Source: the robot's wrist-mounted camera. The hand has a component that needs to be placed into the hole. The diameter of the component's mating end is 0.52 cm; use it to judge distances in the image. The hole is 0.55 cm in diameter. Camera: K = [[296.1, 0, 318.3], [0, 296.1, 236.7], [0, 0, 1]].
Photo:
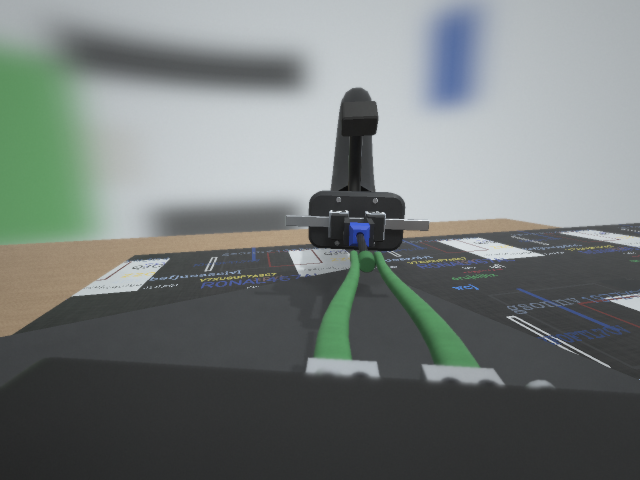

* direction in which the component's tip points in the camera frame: [0.07, -0.27, 0.96]
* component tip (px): (360, 237)

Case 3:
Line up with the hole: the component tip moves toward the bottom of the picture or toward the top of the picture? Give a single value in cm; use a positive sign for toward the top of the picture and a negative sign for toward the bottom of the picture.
0.0
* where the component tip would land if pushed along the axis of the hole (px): (359, 236)

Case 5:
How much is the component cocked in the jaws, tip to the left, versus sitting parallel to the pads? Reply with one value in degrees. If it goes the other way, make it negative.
0
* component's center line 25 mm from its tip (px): (362, 248)
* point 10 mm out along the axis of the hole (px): (360, 239)

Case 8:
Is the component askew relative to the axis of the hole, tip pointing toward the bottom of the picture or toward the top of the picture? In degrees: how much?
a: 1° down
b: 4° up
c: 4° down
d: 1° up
b

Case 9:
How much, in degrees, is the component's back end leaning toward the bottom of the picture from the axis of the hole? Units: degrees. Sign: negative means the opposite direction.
4
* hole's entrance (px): (359, 236)
